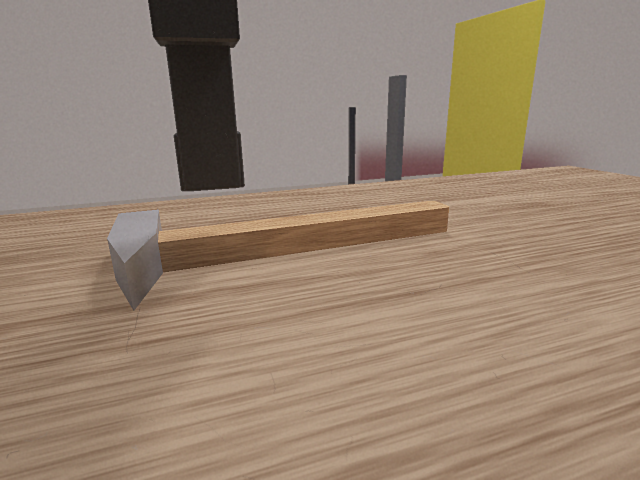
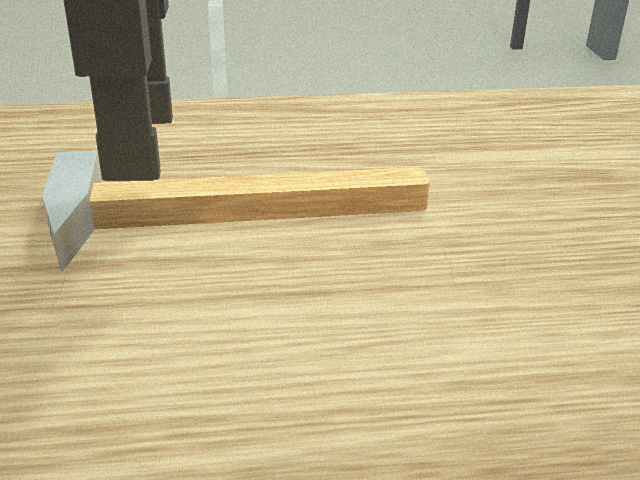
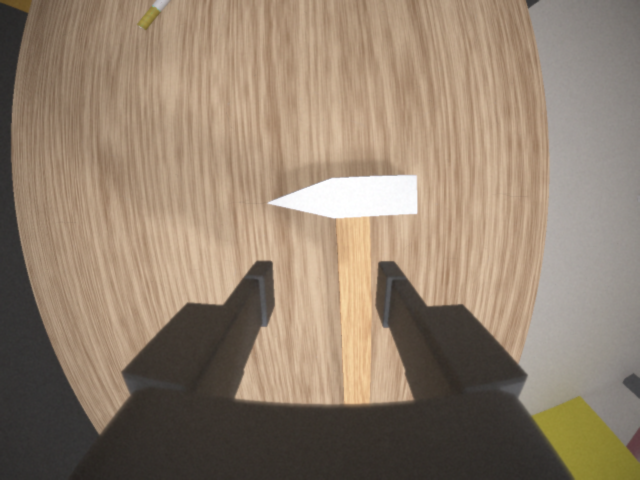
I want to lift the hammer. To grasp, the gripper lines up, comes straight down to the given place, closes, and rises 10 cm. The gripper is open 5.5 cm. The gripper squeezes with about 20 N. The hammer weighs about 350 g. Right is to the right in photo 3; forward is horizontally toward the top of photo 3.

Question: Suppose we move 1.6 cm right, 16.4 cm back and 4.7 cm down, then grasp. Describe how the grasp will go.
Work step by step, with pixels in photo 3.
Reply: Open fingertips: (311, 423) and (369, 422)
Their height above the table: 0.6 cm
Way in: clear.
The fingers overlap it by 1.2 cm from their tips.
Width at the pads: 2.0 cm
Once gripped, the pads press on it head-on.
Weight: about 350 g
Center of mass: (356, 215), 18.7 cm horizontally from the middle of where it's gripped
That's more twist than the pads can resist.
Answer: It swings in the fingers, since they grip too far from its center of mass.

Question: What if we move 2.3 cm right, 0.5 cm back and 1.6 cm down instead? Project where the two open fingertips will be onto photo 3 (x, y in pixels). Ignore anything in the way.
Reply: (318, 282) and (409, 281)

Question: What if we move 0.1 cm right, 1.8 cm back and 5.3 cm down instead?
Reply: (289, 280) and (365, 280)

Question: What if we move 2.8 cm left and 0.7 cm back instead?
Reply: (226, 294) and (324, 297)

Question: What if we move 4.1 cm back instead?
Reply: (278, 347) and (371, 348)

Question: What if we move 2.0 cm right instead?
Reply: (311, 284) and (412, 284)

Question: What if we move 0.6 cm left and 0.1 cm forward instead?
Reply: (263, 282) and (366, 283)

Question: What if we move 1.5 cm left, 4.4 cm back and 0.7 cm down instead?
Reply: (256, 344) and (344, 346)
